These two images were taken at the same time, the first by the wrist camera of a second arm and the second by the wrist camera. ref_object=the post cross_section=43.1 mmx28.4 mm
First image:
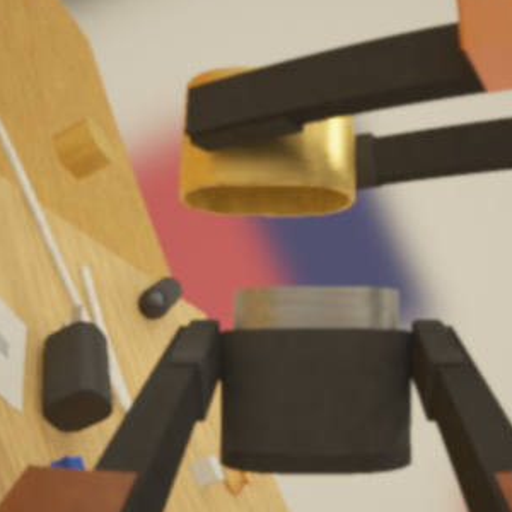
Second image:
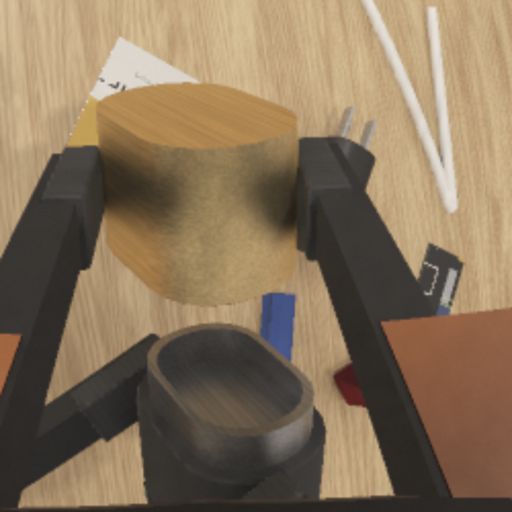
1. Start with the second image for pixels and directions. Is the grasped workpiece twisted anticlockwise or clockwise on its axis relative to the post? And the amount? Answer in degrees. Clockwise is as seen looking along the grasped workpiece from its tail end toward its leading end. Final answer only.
2° anticlockwise
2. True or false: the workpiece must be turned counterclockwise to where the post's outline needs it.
False
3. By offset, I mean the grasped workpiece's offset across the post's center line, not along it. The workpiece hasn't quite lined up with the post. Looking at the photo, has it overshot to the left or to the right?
It has overshot to the left.
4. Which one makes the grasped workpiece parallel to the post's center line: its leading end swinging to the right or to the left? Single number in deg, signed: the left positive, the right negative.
0
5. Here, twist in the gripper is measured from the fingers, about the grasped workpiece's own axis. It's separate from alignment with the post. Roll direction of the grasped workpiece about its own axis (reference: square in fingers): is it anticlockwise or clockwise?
Anticlockwise
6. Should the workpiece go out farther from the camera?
No
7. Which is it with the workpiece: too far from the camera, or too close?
Too far from the camera, 11.9 mm.
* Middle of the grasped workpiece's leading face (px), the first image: (266, 201)
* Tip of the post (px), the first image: (315, 293)
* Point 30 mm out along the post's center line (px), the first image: (315, 183)
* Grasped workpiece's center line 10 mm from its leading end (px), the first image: (267, 166)
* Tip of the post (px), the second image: (227, 373)
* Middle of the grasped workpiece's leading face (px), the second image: (197, 251)
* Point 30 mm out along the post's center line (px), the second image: (226, 256)
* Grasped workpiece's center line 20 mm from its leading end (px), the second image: (194, 166)
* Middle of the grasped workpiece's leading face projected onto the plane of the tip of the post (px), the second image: (200, 344)
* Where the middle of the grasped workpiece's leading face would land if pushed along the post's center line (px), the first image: (265, 293)
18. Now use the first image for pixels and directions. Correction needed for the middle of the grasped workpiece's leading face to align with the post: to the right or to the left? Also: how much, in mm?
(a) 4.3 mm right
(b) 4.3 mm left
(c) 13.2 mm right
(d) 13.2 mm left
c
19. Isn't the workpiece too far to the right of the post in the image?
No
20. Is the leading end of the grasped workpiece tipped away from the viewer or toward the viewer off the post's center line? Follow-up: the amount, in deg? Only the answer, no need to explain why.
0°
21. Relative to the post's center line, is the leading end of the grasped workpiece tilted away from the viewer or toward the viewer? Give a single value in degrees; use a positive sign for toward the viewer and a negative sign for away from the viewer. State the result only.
0
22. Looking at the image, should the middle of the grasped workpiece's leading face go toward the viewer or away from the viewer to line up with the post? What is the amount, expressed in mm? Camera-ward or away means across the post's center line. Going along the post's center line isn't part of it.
1.0 mm toward
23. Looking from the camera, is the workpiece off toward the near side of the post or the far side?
Far side
